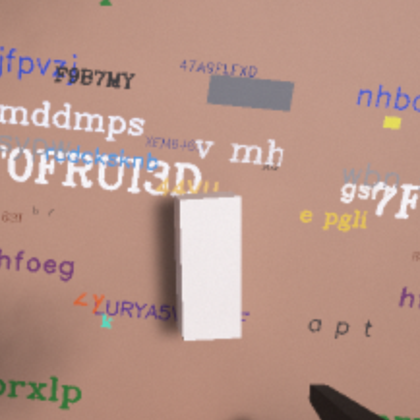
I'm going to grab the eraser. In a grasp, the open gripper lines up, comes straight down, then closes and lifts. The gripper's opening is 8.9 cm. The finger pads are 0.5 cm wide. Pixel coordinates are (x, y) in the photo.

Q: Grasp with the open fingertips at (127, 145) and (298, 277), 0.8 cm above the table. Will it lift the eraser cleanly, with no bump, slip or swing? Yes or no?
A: No
